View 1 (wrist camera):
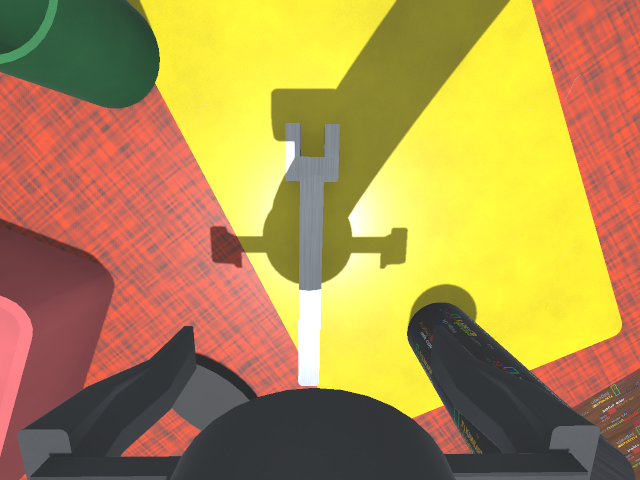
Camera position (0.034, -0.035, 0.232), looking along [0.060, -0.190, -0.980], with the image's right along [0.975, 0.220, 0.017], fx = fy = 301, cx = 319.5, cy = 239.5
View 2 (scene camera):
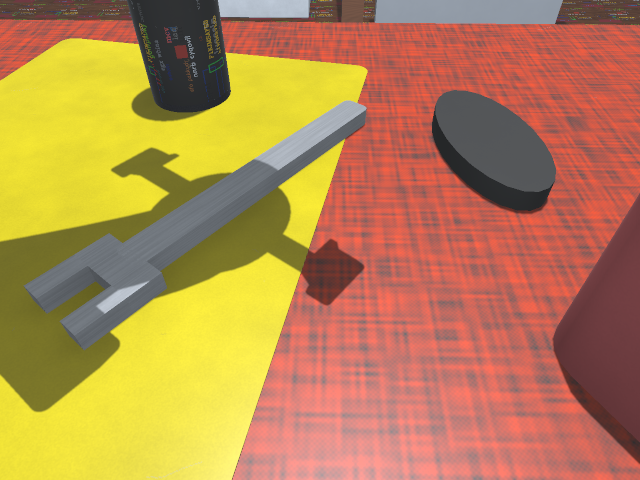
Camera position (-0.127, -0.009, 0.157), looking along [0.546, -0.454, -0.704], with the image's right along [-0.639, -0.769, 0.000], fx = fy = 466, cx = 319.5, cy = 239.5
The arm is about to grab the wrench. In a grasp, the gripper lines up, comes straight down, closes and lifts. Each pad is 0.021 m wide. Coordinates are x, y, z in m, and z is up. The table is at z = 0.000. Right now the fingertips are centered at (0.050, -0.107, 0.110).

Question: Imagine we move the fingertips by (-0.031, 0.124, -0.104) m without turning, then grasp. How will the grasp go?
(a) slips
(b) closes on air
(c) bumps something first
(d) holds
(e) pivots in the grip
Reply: b

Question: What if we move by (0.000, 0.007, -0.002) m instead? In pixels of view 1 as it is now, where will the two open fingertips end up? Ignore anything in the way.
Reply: (199, 331) and (434, 331)

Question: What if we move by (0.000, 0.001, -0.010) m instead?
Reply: (203, 335) and (424, 335)

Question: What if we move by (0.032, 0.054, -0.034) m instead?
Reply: (295, 232) and (493, 233)

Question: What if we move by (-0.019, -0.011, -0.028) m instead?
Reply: (177, 330) and (373, 330)
